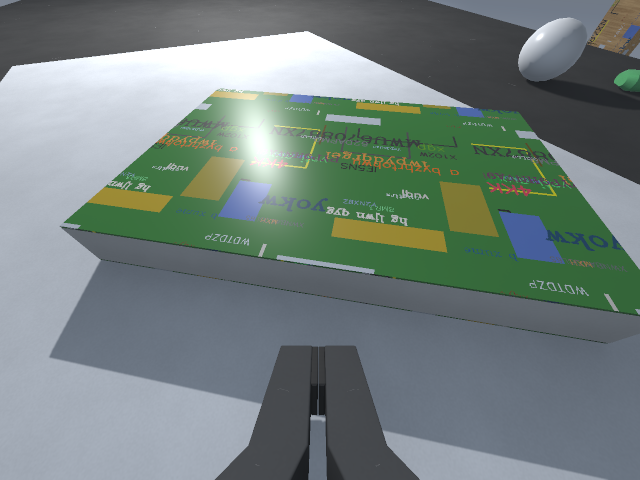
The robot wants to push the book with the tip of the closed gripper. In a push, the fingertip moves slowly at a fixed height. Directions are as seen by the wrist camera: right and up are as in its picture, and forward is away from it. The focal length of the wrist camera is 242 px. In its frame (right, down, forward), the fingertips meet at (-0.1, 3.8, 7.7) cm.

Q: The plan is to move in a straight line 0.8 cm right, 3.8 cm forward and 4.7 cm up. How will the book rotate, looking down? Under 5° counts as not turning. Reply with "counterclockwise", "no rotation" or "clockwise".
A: no rotation

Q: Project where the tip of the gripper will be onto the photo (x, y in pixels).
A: (335, 221)

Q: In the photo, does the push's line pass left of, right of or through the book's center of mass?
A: Through it

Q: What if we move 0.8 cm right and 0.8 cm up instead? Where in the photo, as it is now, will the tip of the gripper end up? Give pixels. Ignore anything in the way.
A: (342, 334)

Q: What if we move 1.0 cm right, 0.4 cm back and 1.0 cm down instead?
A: (352, 399)
